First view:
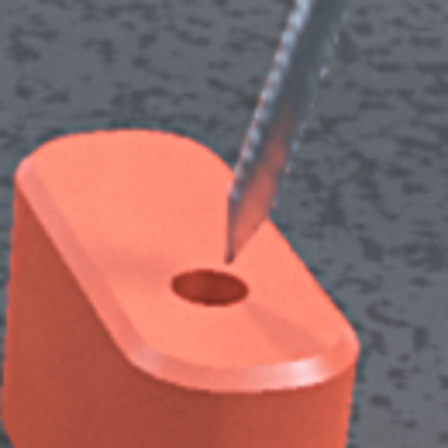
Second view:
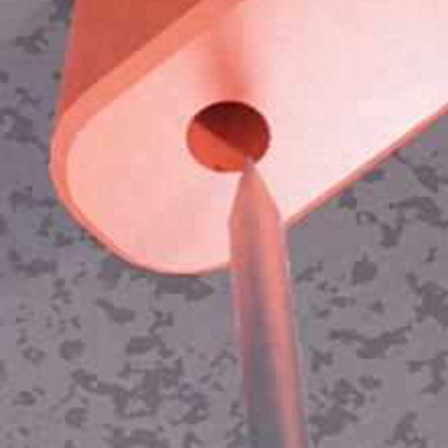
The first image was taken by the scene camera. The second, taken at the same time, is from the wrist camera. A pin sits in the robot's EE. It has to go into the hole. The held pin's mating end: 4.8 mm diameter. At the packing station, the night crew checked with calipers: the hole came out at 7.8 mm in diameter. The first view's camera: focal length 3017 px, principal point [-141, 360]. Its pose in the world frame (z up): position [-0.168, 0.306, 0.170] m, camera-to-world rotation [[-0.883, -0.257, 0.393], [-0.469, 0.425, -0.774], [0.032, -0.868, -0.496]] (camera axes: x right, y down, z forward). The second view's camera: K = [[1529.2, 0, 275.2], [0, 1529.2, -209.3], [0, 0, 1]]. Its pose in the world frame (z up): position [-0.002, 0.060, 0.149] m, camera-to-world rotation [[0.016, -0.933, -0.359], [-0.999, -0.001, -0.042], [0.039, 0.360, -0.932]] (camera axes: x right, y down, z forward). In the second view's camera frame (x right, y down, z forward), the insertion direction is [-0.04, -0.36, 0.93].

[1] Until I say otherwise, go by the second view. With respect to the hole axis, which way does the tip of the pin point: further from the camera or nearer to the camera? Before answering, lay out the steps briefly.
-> If it were straight, the pin would be seen about 35° from end-on
It's seen about 47° from end-on
Its tail end leans 47 - 35 = 12° further from the camera, so its tip points nearer to the camera
Answer: Nearer

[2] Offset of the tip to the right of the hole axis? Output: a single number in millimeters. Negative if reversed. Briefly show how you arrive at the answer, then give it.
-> Tip at [248, 160], hole at [228, 137]
Gap along the axis ≈ 2.2 mm
Pushed straight in, it lands at [247, 146]
Its miss has a component of 19.1 px to the right
Scale that way ≈ 11.06 px/mm
Offset = 19.1 / 11.06 = 1.7 mm
Answer: 1.7

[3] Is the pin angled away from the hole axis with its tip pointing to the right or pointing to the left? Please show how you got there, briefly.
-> Tip at [248, 160]
20 mm back along its center line: [269, 350]
If it were straight, that would be at [254, 311]
The difference has a component of 14.4 px to the right
At about 12.87 px/mm, that's 14.4 / 12.87 = 1.1 mm
Its tail end leans asin(1.1 / 20) = 3° that way, so its tip points to the left
Answer: Left

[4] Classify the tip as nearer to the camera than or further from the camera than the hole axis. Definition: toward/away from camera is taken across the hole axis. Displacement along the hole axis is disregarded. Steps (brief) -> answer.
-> The second view: tip at [248, 160], hole at [228, 137]
The first view: tip at [227, 263], hole at [209, 287]
Let g be the gap along the axis, d the offset away from the second view's camera, and s the offset to the right in the second view
s ≈ 1.7 mm
In the second view it looks 2.0 mm out along the axis: 0.56 g + 0.83 d - 0.01 s = 2.0
In the first view it looks 2.5 mm out along the axis: 0.88 g - 0.14 d + 0.45 s = 2.5
Solving: g = 2.1 mm, d = 1.0 mm
Answer: Further
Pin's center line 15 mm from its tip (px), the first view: [276, 131]
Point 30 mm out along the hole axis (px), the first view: [238, 3]
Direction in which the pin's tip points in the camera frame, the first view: [-0.24, 0.82, 0.52]
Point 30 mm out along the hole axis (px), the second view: [232, 375]
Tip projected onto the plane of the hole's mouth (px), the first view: [225, 282]

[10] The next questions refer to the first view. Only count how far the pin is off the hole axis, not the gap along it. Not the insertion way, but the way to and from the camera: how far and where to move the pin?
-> 1.3 mm closer to the camera

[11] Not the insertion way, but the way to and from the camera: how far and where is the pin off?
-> 1.3 mm too far from the camera
